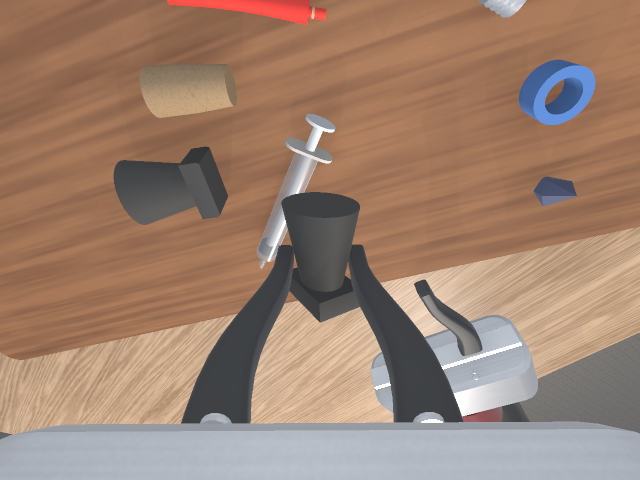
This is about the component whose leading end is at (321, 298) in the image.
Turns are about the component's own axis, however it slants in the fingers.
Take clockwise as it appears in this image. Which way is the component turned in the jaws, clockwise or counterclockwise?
counterclockwise

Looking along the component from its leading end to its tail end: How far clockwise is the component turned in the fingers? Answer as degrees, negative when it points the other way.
+31
